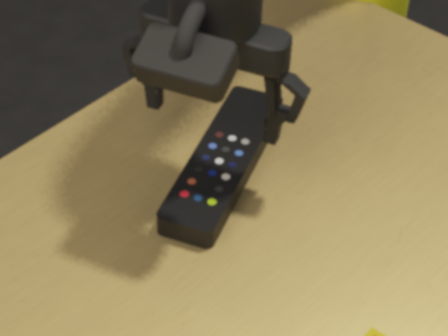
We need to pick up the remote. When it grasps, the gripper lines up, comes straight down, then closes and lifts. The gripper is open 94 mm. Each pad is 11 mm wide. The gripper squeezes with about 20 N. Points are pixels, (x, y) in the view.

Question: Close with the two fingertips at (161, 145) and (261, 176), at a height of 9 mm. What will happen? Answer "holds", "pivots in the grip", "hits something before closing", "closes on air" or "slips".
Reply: holds
